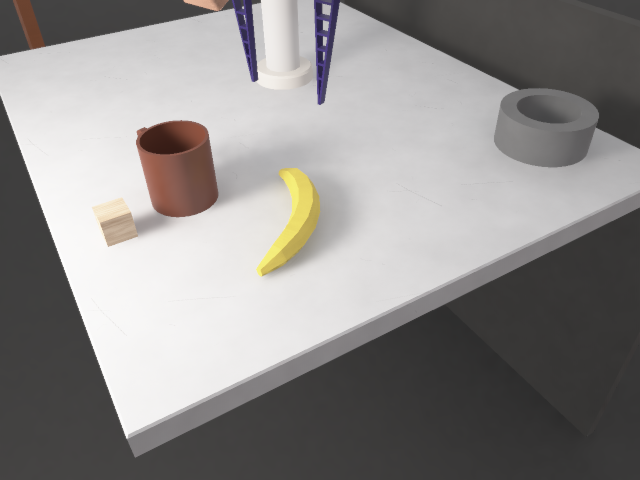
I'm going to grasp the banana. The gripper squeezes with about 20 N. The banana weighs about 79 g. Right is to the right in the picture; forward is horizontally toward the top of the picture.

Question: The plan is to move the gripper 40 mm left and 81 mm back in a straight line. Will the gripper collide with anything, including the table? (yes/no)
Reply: no
